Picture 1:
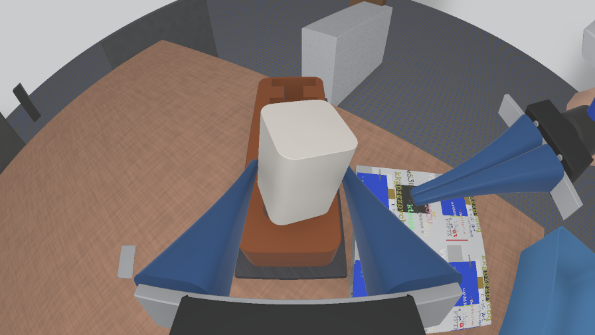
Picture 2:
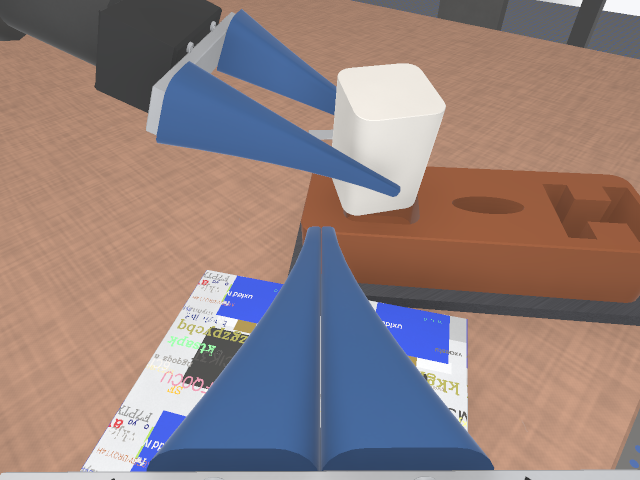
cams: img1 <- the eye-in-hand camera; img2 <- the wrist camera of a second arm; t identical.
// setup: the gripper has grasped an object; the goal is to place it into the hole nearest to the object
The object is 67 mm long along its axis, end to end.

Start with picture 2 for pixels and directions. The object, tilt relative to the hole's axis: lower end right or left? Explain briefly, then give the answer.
Lower end at [371, 185]
50 mm back along its center line: [384, 118]
If it were straight, that would be at [377, 110]
The difference has a component of 8.0 px right
At about 1.86 px/mm, that's 8.0 / 1.86 = 4.3 mm
Its top leans asin(4.3 / 50) = 5° that way, so its lower end points left
Final answer: left
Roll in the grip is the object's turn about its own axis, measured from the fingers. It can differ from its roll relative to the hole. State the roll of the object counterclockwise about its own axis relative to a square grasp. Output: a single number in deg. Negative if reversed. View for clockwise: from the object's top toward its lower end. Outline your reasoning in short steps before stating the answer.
Across its lower end, its midline runs from [336, 190] to [405, 180]
Square in the fingers, that would run from [335, 180] to [407, 189]
So it's rolled about 21° counterclockwise
Final answer: 21
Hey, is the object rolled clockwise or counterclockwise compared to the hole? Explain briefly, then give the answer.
Across its lower end, its midline runs from [336, 190] to [405, 180]
Matched to the hole, that would run from [335, 181] to [407, 189]
So it's rolled about 20° counterclockwise
Final answer: counterclockwise
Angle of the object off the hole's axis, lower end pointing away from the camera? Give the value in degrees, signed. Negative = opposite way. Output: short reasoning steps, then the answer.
Lower end at [371, 185]
50 mm back along its center line: [384, 118]
If it were straight, that would be at [377, 110]
The difference has a component of 6.4 px closer to the camera
At about 0.84 px/mm, that's 6.4 / 0.84 = 7.6 mm
Its top leans asin(7.6 / 50) = 9° that way, so its lower end points farther from the camera
Final answer: 9
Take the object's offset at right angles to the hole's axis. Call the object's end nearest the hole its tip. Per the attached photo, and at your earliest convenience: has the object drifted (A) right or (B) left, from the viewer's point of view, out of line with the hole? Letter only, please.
B
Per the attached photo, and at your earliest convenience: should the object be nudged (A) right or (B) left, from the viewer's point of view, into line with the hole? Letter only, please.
A
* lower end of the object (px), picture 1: [292, 194]
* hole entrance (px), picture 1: [293, 193]
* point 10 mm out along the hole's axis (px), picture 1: [293, 186]
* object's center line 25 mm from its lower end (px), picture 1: [297, 172]
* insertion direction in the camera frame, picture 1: [0.01, 0.59, 0.81]
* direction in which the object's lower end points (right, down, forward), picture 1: [-0.14, 0.65, 0.75]
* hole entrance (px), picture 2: [381, 199]
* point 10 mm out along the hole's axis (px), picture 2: [382, 186]
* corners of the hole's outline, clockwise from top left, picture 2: [347, 177], [416, 180], [420, 225], [342, 220]
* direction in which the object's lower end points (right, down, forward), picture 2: [-0.04, 0.61, 0.79]
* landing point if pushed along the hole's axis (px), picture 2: [370, 198]
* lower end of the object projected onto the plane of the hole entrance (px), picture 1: [293, 200]
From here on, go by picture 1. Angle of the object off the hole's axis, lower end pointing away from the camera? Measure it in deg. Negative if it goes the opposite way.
-4
